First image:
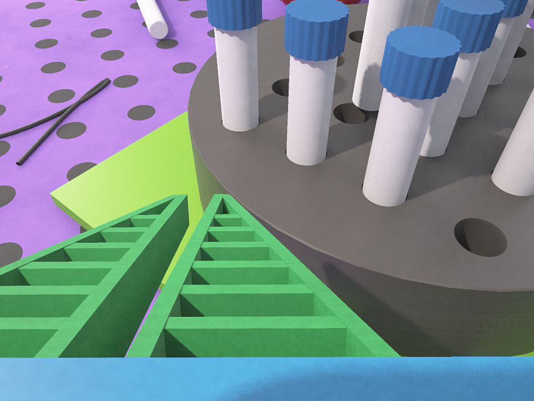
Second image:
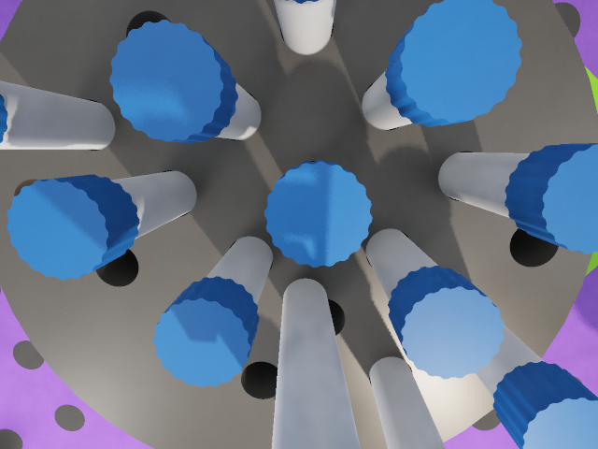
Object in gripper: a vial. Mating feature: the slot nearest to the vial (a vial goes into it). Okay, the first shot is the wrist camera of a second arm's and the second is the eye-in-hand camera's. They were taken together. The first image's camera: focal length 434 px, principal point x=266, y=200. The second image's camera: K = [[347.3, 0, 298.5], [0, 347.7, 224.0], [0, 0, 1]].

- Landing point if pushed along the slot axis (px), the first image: x=369, y=104
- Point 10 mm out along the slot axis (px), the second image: x=323, y=330
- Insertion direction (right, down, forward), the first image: [0.00, 0.71, 0.71]
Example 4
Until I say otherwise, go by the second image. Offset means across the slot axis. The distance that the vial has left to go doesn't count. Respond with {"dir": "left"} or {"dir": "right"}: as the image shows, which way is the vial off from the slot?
{"dir": "left"}
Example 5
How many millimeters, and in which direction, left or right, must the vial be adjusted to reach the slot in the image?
8 mm, right
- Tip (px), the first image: x=369, y=101
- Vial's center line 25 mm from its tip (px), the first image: x=378, y=60
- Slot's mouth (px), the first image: x=351, y=113
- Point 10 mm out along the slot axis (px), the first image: x=354, y=97
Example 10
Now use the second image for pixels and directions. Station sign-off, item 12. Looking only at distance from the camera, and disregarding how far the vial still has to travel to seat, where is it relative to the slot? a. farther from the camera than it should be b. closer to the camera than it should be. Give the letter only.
b
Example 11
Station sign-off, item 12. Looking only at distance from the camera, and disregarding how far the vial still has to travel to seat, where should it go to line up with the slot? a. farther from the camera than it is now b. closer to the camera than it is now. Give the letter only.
a
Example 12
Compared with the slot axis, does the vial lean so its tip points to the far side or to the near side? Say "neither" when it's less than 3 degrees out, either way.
neither
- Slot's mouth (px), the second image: x=322, y=319
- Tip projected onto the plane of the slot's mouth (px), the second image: x=305, y=296
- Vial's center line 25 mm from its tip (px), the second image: x=307, y=326
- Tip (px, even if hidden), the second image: x=305, y=298
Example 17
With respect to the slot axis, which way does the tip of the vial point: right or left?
Left
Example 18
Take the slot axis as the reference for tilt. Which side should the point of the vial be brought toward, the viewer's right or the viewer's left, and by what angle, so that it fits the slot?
The viewer's right, 3°
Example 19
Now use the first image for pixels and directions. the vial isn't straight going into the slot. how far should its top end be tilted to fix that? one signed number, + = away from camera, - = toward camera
+3°
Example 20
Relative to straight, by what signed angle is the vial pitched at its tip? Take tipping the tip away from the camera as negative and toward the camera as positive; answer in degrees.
-3°
